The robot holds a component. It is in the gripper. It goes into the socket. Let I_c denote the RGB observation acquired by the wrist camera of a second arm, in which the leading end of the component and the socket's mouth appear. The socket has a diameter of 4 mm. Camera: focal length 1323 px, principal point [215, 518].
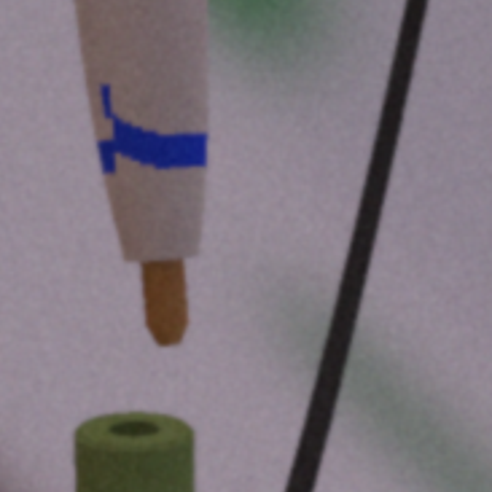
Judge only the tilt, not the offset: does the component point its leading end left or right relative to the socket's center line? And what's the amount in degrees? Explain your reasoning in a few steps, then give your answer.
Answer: Leading end at [169, 344]
20 mm back along its center line: [147, 84]
If it were straight, that would be at [168, 83]
The difference has a component of 20.5 px left
At about 13.21 px/mm, that's 20.5 / 13.21 = 1.6 mm
Its back end leans asin(1.6 / 20) = 5° that way, so its leading end points right
Final answer: Right, 5°
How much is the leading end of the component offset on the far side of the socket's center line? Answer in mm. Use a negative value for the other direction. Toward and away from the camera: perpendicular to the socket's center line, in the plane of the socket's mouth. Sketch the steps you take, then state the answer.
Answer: Leading end at [169, 344], socket at [134, 427]
Gap along the axis ≈ 4.4 mm
Pushed straight in, it lands at [169, 397]
Its miss has a component of 30.3 px farther from the camera
Scale that way ≈ 3.67 px/mm
Offset = 30.3 / 3.67 = 8.3 mm
Final answer: 8.3
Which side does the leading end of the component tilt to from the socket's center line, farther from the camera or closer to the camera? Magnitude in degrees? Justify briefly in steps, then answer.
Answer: If it were straight, the component would be seen about 76° from end-on
It's seen about 84° from end-on
Its back end leans 84 - 76 = 8° farther from the camera, so its leading end points closer to the camera
Final answer: Closer, 8°
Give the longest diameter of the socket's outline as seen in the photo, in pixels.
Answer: 53 px
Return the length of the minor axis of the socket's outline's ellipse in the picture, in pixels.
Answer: 16 px
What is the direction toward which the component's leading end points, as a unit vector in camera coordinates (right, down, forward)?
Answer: [0.07, 0.97, 0.24]
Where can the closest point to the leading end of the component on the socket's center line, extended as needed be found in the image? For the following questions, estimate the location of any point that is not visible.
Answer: [133, 371]
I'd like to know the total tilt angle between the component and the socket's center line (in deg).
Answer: 9°
